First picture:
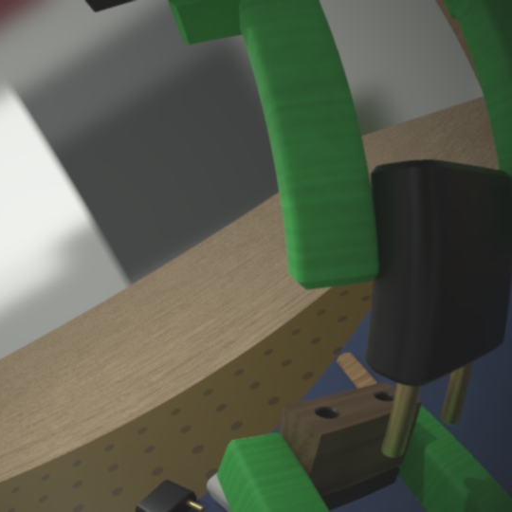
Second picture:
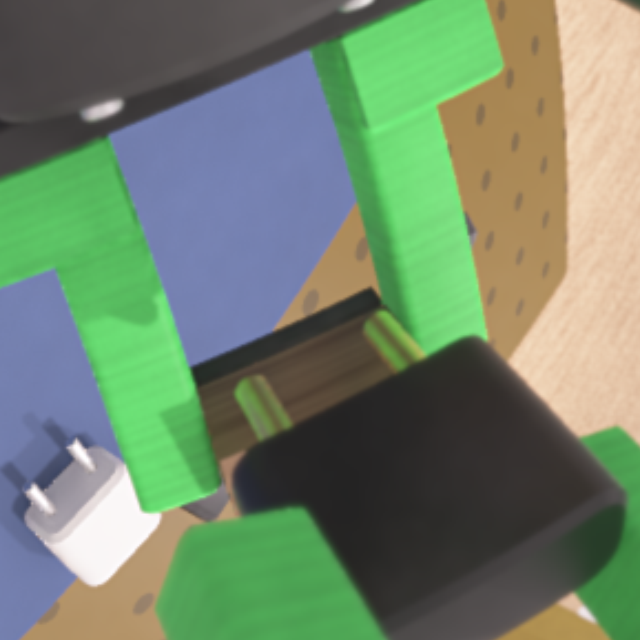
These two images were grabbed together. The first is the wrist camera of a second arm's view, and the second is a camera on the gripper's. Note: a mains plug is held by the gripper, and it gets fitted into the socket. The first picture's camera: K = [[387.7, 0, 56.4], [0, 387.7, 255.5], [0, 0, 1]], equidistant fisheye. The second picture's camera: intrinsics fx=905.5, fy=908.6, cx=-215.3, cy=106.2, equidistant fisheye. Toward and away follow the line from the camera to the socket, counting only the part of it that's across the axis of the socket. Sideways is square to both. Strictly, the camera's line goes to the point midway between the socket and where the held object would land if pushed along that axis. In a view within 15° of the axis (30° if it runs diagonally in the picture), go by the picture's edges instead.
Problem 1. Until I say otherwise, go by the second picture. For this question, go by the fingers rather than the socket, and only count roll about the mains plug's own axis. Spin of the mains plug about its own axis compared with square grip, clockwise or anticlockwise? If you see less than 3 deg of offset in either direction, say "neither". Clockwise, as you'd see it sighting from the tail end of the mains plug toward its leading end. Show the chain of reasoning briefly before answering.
Across its leading end, its midline runs from (235, 393) to (389, 317)
Square in the fingers, that would run from (236, 360) to (385, 350)
So it's rolled about 27° anticlockwise
=> anticlockwise

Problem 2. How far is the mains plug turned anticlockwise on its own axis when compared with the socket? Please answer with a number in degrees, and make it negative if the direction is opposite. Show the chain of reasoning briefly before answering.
Across its leading end, its midline runs from (235, 393) to (389, 317)
Matched to the socket, that would run from (235, 394) to (388, 316)
So it's rolled about 1° clockwise
=> -1

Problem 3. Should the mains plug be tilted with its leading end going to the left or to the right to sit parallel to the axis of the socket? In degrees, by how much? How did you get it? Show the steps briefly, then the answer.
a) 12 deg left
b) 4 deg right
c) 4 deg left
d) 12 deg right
Leading end at (314, 355)
30 mm back along its center line: (418, 506)
If it were straight, that would be at (403, 514)
The difference has a component of 17.9 px to the right
At about 9.51 px/mm, that's 17.9 / 9.51 = 1.9 mm
Its tail end leans asin(1.9 / 30) = 4° that way, so its leading end points to the left
=> b

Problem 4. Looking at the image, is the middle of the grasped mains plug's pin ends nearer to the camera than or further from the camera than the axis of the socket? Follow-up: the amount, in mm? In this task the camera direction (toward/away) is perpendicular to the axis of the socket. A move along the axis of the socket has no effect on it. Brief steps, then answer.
The second picture: leading end at (314, 355), socket at (335, 448)
The first picture: leading end at (422, 436), socket at (358, 404)
Let g be the gap along the axis, d the offset away from the second picture's camera, and s the offset to the right in the second picture
s ≈ 3.7 mm
In the second picture it looks -12.1 mm out along the axis: 0.75 g + 0.67 d - 0.01 s = -12.1
In the first picture it looks 15.1 mm across the axis (right is positive): -0.88 d - 0.48 s = 15.1
Solving: g = 1.0 mm, d = -19.2 mm
=> nearer, 19.2 mm
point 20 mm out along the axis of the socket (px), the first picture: (374, 314)
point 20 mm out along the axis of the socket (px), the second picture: (384, 547)
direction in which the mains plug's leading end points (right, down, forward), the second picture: [0.09, -0.31, 0.95]
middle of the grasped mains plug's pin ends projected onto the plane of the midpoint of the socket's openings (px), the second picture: (311, 351)
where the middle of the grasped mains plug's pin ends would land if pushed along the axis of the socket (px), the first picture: (421, 441)

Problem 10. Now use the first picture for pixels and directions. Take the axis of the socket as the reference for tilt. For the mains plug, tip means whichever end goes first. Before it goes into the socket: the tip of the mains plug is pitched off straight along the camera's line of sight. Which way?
Away from the lens

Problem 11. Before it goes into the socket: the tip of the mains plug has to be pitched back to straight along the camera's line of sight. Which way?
Toward the lens
